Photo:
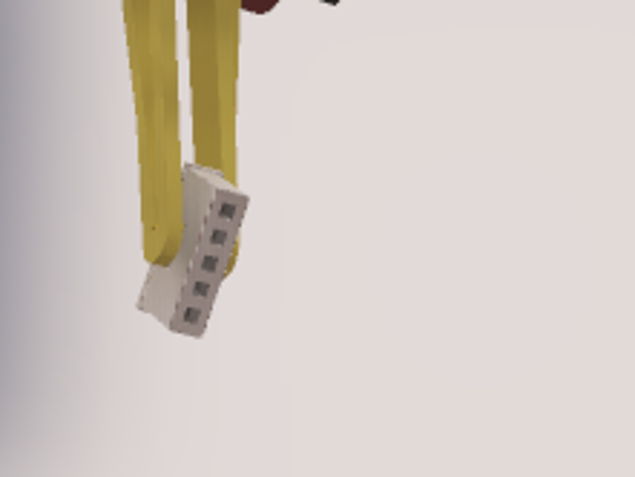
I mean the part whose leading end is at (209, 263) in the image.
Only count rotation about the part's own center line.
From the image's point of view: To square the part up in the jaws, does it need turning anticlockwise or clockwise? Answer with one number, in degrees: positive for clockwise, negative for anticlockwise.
-1
